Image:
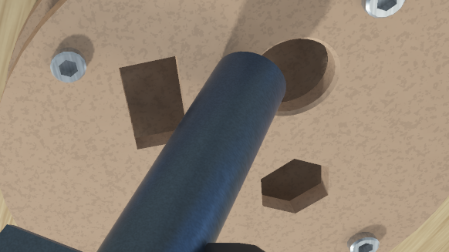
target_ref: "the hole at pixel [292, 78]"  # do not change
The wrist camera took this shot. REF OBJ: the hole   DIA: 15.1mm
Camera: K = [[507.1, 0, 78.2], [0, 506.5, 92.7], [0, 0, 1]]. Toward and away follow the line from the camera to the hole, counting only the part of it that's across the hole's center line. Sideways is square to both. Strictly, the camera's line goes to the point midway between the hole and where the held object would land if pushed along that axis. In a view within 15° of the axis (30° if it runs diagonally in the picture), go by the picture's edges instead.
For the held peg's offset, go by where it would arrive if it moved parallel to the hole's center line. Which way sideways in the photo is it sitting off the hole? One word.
left

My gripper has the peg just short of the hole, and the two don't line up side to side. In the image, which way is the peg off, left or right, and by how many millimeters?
Left, 6.3 mm

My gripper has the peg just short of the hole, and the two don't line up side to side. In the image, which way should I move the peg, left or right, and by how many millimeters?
Right, 6.3 mm

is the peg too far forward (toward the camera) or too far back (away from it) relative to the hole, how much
too far forward, 7.2 mm

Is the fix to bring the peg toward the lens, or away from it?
Away from the lens, 7.2 mm.

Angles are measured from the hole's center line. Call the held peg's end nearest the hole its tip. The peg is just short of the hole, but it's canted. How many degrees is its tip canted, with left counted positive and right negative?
-31.7°
